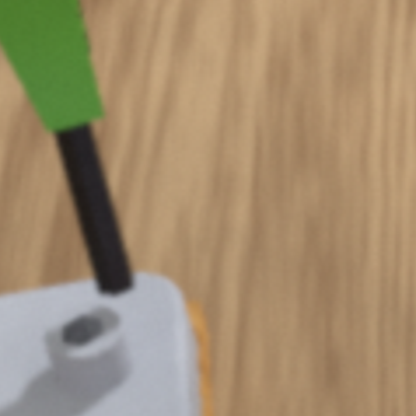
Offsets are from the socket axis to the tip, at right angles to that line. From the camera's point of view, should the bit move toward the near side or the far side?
Toward the near side.
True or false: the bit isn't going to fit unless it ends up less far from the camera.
True
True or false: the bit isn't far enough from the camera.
False
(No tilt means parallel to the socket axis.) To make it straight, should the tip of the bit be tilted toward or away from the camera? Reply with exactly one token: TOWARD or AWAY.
AWAY
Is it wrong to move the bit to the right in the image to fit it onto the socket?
Yes
